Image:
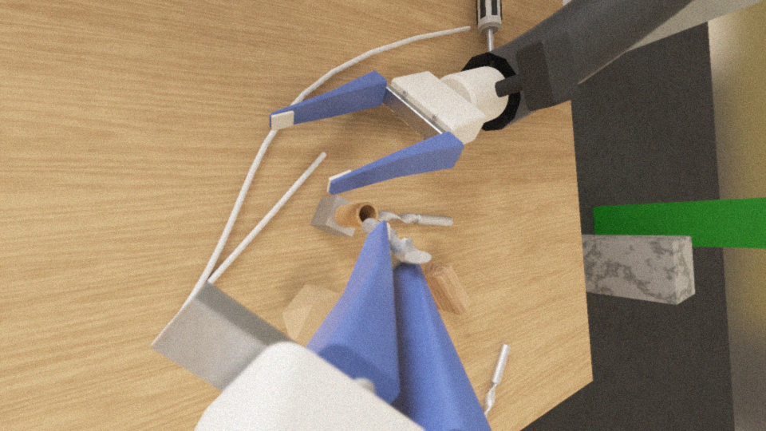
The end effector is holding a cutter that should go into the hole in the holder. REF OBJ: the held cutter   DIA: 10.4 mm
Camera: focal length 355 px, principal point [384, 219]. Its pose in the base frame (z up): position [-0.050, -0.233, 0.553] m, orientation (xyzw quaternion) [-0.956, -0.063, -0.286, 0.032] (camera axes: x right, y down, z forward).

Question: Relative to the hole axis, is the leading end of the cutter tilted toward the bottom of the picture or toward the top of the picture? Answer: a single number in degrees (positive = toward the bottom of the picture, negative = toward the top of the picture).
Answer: -6
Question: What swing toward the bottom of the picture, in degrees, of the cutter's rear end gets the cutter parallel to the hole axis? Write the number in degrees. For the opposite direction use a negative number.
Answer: -6
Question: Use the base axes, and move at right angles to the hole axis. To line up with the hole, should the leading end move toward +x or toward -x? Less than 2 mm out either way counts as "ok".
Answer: +x
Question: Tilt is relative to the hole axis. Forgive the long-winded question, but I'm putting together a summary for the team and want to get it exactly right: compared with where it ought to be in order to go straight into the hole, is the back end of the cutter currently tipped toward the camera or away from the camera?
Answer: Toward
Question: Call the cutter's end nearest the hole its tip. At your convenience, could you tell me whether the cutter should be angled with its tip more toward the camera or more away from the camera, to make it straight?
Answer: Toward
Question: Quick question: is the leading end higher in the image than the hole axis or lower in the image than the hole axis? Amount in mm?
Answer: Lower, 7 mm
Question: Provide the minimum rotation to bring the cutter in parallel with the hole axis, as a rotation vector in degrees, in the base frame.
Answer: [-10, 19, 0]
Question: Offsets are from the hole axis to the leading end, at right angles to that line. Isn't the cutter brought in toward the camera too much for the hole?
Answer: Yes
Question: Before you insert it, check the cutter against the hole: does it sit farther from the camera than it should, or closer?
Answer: Closer
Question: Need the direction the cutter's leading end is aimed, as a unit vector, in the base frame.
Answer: [0.32, 0.17, -0.93]
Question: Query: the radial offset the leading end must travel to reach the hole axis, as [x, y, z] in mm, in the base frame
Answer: [3.0, 8.0, 0.0]
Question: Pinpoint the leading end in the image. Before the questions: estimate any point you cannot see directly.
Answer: [369, 226]
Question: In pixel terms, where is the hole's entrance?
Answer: [367, 214]
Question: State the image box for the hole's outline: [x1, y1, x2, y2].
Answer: [359, 204, 376, 224]
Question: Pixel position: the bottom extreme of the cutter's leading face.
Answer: [369, 232]
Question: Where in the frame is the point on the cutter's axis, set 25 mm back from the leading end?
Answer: [378, 231]
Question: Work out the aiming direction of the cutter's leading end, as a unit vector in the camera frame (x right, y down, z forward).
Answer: [-0.23, -0.10, 0.97]
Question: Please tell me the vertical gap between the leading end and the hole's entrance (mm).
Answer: 9 mm
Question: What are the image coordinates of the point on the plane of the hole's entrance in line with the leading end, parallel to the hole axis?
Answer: [362, 226]
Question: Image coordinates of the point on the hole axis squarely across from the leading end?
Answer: [375, 214]
